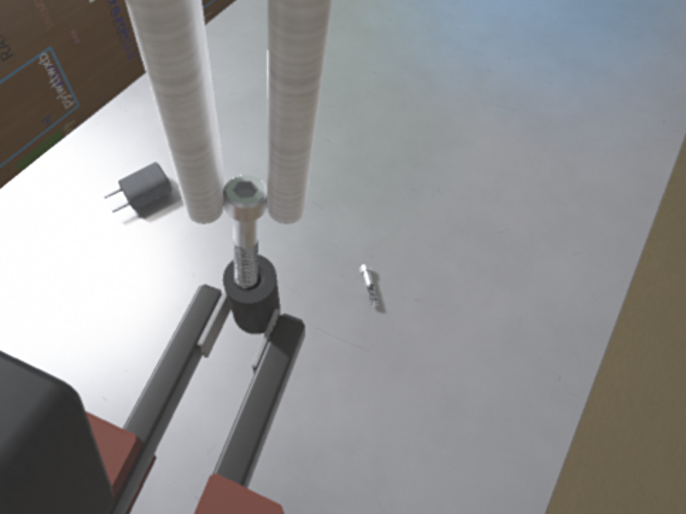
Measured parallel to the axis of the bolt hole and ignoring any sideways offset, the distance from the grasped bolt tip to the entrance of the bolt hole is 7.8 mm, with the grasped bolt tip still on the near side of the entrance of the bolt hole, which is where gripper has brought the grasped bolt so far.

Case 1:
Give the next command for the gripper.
Tilt the grasped bolt's tail end 6.6° left and 5.0° closer to the camera, pivoting on its tip. Shift the grasped bolt 1 mm right and 4 mm farther from the camera. Then push it straight in.
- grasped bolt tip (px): (246, 278)
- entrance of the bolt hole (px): (249, 277)
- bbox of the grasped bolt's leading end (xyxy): [234, 268, 257, 287]
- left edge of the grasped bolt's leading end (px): (234, 279)
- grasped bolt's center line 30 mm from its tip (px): (245, 201)
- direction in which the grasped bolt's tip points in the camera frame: [-0.03, 0.68, 0.73]
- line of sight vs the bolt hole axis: 26.7°
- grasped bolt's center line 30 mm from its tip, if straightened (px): (231, 214)
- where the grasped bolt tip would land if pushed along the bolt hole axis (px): (249, 290)
